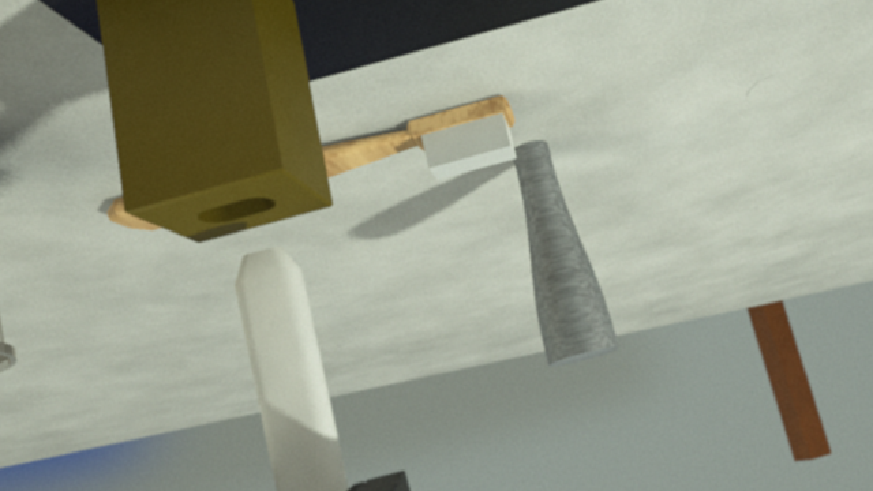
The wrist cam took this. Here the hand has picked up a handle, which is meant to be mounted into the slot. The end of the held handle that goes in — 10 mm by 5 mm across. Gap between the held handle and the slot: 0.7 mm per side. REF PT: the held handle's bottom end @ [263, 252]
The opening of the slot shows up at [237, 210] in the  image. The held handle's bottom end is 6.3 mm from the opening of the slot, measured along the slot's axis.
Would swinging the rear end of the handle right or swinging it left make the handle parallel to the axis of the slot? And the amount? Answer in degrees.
2° left
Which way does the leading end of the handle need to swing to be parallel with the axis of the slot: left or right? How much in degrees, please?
2° right
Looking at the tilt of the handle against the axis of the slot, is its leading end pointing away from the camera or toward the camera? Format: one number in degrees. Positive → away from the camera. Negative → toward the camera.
-6
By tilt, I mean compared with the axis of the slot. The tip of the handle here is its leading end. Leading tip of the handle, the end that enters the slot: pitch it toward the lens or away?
Away
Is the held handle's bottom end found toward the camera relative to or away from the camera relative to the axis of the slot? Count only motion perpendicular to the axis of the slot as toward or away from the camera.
away
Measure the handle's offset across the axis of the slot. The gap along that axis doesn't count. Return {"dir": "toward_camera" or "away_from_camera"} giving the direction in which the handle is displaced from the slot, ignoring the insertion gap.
{"dir": "away_from_camera"}
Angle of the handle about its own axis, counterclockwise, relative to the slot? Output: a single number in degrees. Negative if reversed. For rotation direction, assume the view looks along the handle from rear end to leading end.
-2
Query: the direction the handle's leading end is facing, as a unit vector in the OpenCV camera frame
[-0.25, -0.96, 0.11]
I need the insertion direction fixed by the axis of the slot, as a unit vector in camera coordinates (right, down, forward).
[-0.25, -0.94, 0.21]
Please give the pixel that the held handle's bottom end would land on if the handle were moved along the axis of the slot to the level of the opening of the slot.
[256, 213]
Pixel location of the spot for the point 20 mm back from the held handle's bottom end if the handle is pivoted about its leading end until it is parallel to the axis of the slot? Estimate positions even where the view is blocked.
[285, 380]
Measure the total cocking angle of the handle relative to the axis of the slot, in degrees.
6
